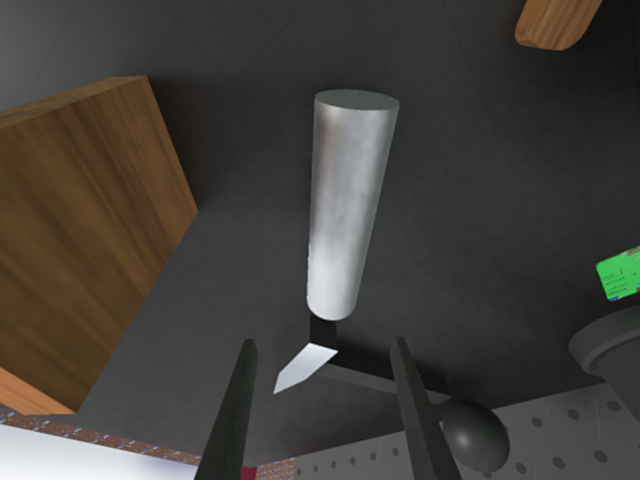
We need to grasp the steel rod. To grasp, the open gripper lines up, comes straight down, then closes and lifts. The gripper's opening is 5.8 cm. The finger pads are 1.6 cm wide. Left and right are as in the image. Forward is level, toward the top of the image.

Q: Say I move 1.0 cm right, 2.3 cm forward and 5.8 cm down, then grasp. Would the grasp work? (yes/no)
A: yes

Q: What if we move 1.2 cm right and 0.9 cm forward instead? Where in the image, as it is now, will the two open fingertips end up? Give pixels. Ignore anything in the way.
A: [282, 335] and [425, 332]

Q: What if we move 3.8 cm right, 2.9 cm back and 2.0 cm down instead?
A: [338, 339] and [444, 337]
